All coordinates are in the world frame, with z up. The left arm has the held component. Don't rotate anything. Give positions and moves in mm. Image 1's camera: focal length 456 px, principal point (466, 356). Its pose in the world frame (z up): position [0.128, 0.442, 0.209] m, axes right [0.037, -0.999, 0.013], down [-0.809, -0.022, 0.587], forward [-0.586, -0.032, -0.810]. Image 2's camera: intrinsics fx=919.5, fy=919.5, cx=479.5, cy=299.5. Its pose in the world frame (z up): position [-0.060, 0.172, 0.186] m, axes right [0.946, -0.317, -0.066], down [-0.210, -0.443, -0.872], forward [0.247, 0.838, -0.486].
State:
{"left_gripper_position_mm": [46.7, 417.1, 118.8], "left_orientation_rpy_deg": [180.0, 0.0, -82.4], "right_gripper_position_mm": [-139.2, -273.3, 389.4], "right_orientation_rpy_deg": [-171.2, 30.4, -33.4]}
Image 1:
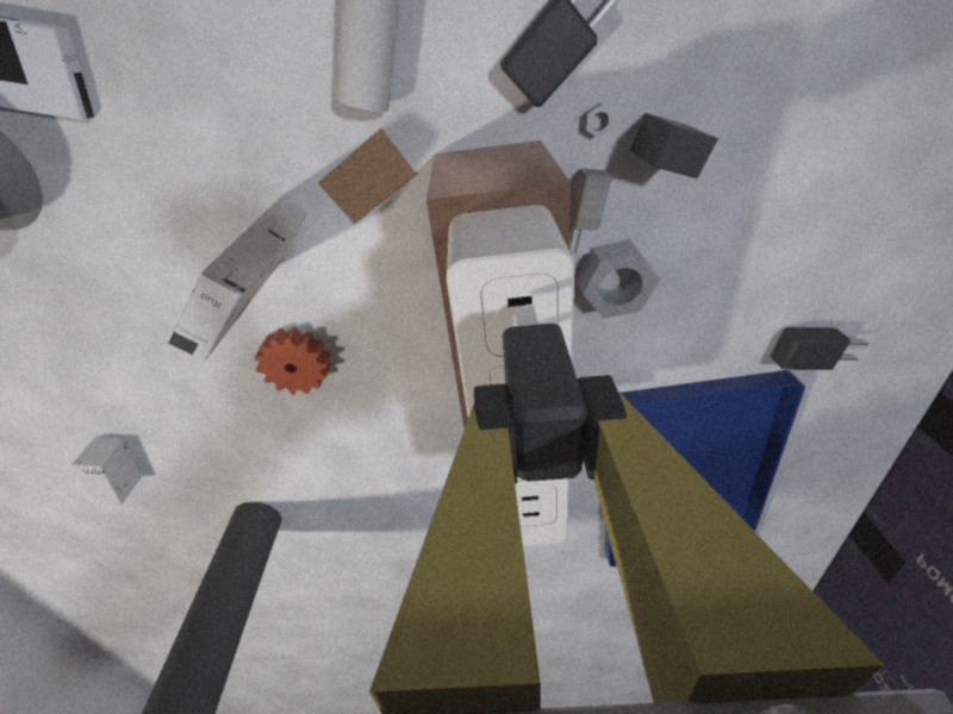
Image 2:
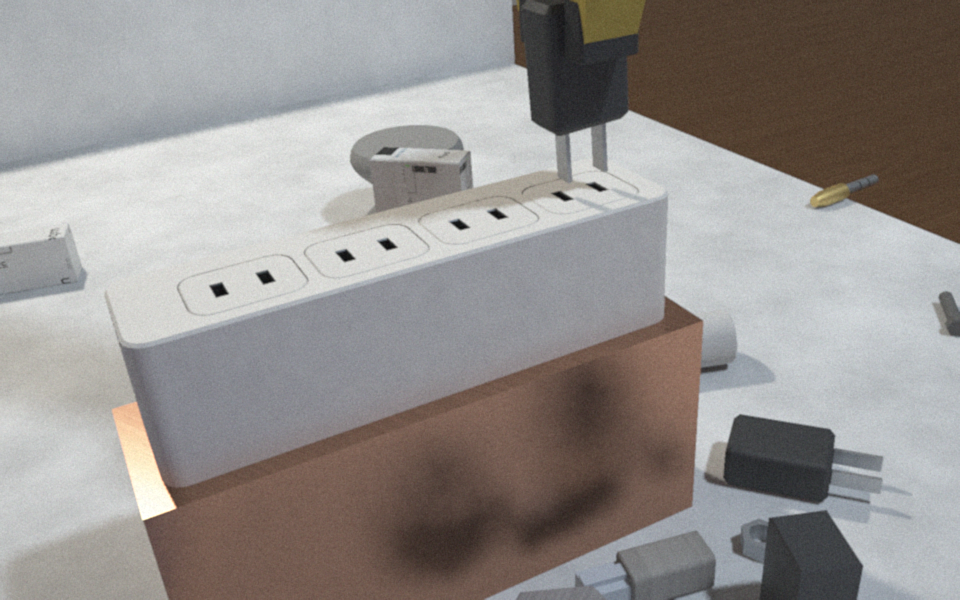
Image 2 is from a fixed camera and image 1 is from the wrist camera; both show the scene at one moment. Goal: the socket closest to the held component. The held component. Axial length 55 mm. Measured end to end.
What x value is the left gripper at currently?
46.7 mm
